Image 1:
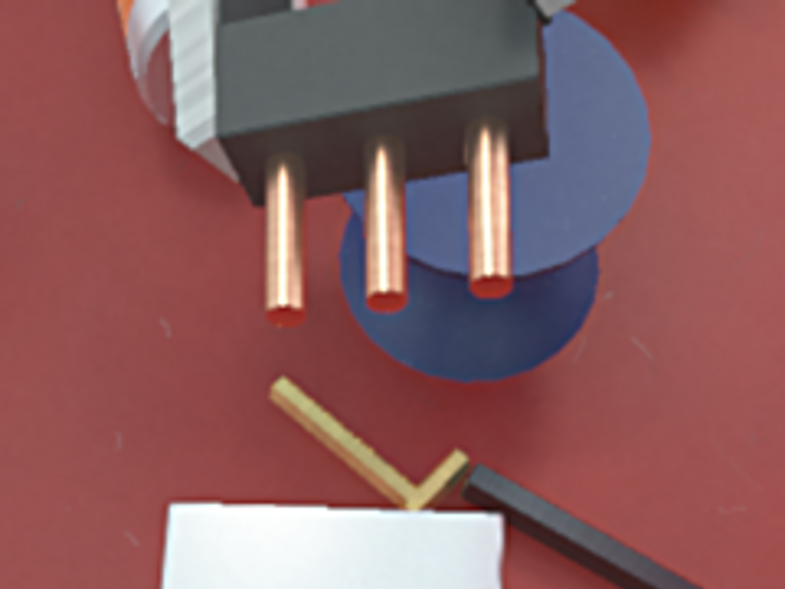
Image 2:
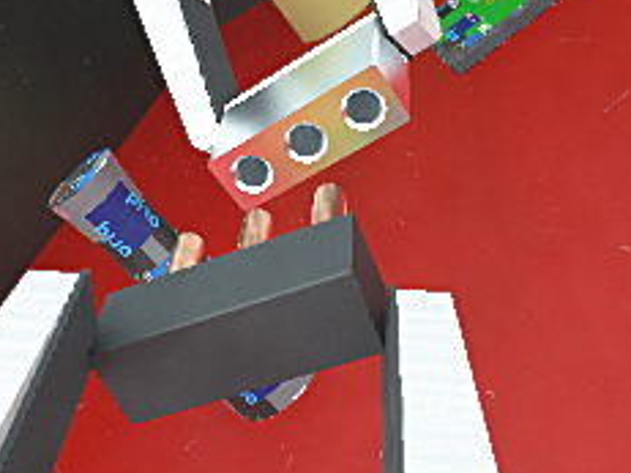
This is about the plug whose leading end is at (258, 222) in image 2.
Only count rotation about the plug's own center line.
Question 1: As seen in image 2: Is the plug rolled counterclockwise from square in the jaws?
yes
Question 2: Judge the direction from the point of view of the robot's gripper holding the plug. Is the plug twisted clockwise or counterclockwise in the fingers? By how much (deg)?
counterclockwise, 24 deg
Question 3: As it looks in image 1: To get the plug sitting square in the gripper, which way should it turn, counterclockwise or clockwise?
counterclockwise
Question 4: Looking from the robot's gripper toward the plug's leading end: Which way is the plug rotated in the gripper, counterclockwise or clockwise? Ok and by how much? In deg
counterclockwise, 24 deg
